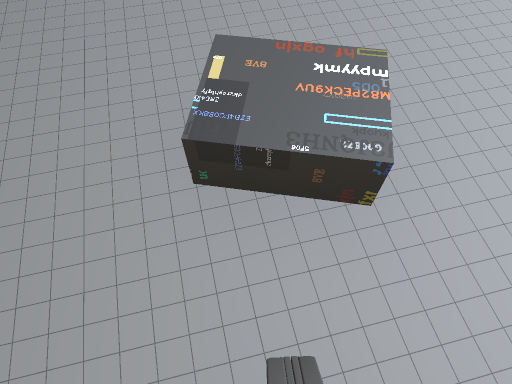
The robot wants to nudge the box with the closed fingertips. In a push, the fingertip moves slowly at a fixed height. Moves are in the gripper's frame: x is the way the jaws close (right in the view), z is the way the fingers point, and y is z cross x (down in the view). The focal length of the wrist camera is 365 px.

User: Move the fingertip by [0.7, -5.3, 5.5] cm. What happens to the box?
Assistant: It slides along with almost no turn.

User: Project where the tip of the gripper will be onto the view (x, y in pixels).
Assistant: [291, 150]
